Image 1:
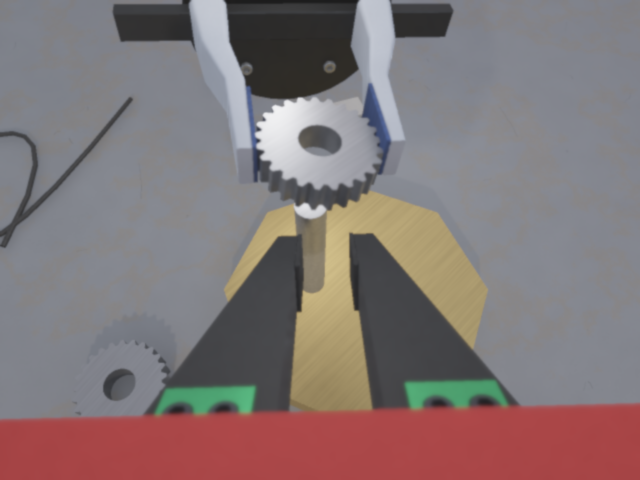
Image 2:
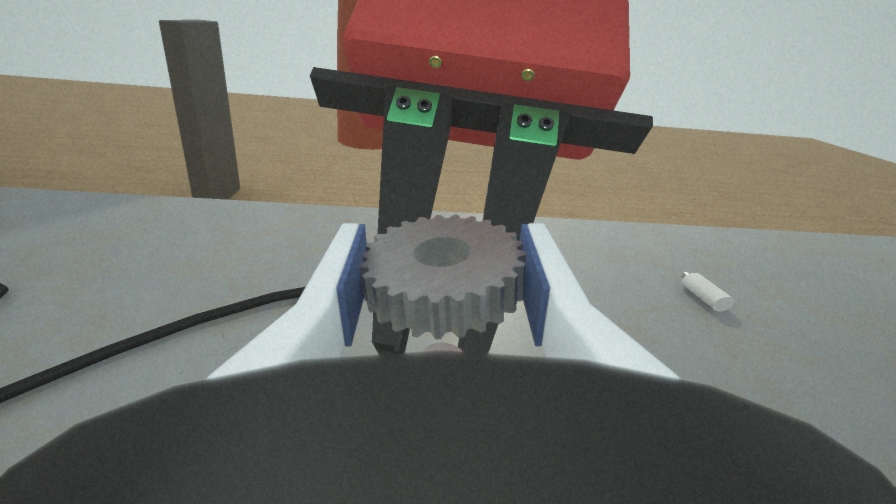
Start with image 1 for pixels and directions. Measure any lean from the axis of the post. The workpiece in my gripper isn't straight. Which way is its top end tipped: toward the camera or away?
Away from the camera.

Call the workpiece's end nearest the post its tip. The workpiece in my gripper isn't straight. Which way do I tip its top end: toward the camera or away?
Toward the camera.

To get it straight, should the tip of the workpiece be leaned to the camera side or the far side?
Lean it 4° to the far side.

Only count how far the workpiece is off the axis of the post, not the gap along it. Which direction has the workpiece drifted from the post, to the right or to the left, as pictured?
It has drifted to the right.

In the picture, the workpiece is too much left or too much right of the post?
Too much right

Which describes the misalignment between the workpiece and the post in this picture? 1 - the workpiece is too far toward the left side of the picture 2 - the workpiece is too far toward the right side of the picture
2

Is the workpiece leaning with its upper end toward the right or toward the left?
Its upper end is leaning toward the right.

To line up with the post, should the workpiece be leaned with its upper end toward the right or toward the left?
Its upper end should be leaned toward the left.
